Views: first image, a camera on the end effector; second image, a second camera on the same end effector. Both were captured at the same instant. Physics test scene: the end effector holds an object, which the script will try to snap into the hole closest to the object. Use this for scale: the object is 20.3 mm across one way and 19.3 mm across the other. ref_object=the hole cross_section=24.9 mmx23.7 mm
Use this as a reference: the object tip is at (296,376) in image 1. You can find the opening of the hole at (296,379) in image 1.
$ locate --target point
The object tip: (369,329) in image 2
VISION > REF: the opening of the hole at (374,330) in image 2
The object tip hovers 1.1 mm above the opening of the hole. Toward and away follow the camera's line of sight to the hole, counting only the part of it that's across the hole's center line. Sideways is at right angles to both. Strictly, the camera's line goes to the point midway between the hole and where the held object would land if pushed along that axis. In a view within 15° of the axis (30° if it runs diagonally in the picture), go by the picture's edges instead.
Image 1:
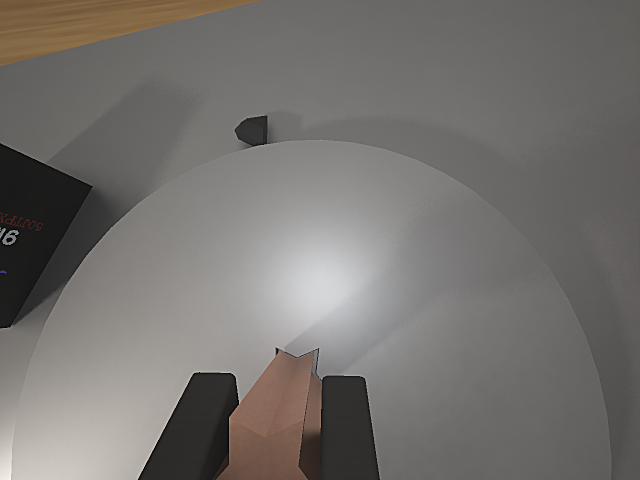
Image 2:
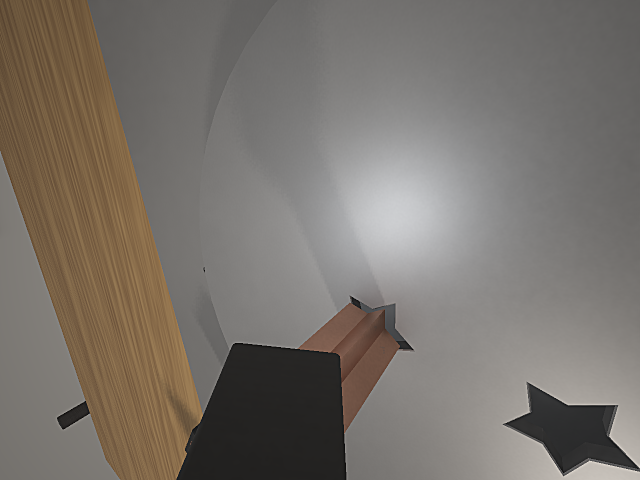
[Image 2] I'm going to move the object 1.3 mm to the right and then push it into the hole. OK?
Yes. It's already straight, so go ahead.
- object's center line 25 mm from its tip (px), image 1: (287,403)
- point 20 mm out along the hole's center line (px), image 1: (289,400)
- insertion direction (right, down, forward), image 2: [0.56, -0.25, 0.79]
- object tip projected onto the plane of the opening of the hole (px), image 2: (370,327)
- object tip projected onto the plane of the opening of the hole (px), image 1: (296,375)

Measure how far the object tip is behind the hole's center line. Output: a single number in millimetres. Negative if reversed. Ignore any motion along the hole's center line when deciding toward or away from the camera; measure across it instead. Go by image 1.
-1.3

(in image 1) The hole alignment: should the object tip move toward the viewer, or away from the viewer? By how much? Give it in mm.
1.3 mm away
